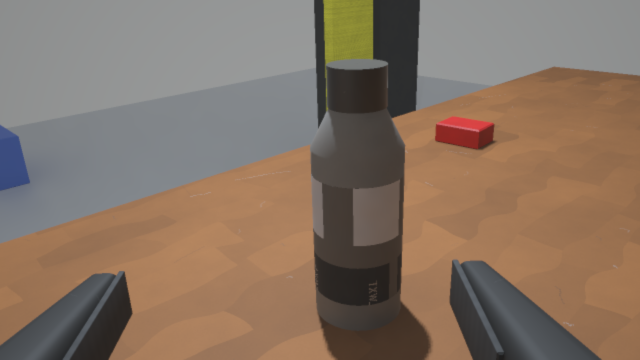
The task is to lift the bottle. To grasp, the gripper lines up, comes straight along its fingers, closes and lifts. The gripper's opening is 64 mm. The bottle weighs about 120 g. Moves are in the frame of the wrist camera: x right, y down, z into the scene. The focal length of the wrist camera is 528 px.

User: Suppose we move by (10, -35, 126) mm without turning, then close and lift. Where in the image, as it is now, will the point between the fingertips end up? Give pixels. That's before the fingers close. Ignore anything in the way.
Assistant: (329, 149)

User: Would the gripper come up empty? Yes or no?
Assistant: Yes
